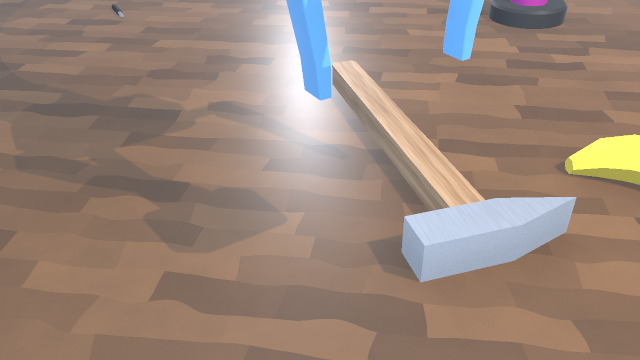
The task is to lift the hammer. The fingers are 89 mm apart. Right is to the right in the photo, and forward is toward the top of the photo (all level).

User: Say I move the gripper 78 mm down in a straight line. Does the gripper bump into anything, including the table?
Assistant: Yes.
